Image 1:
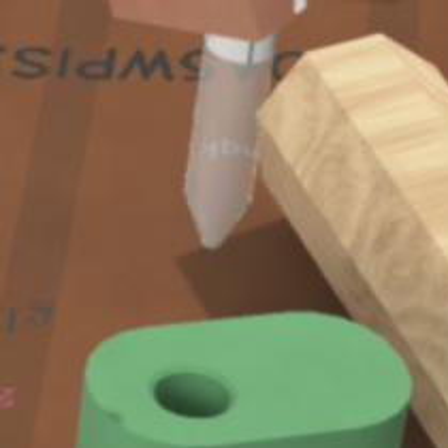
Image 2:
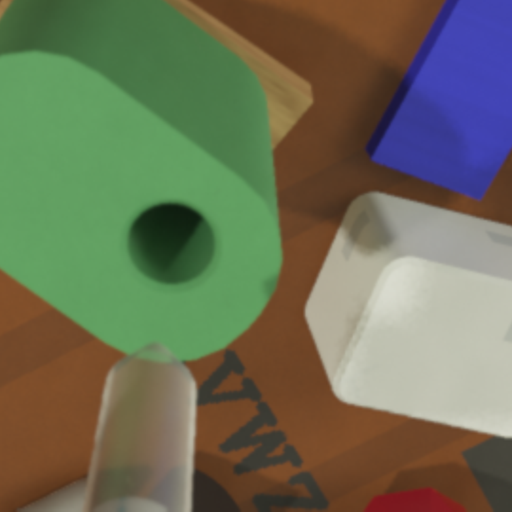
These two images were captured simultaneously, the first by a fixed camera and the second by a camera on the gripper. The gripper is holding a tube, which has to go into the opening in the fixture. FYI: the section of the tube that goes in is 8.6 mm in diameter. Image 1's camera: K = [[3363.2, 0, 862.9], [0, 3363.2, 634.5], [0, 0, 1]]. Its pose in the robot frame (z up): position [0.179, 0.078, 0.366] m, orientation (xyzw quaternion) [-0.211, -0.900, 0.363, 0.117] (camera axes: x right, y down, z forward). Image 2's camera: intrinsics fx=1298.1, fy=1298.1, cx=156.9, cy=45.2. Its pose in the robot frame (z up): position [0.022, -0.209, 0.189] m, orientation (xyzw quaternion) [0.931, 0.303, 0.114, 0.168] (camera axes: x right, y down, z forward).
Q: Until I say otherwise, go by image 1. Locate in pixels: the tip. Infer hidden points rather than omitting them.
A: (211, 243)

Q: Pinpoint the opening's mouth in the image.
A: (192, 391)

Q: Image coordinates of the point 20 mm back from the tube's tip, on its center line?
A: (229, 116)

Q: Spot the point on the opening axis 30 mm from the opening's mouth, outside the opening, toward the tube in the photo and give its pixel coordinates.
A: (218, 209)

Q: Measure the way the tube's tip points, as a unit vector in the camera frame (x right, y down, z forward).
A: [-0.24, 0.75, 0.62]

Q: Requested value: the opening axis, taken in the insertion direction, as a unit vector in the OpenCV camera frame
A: [-0.24, 0.75, 0.62]

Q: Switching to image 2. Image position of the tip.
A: (155, 351)

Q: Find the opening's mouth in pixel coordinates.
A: (170, 246)

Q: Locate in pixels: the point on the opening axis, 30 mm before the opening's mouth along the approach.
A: (157, 376)

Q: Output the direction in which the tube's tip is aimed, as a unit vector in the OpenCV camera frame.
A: [0.06, -0.27, 0.96]

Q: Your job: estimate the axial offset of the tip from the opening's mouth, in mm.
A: 24.0

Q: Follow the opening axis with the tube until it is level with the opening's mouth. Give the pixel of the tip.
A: (166, 251)

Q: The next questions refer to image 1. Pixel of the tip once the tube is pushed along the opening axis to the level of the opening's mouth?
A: (190, 387)

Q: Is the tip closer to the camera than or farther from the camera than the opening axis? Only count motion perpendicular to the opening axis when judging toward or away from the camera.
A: Farther

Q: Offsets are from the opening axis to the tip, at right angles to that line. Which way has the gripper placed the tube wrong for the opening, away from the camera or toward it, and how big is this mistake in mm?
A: Away from the camera, 0.8 mm.
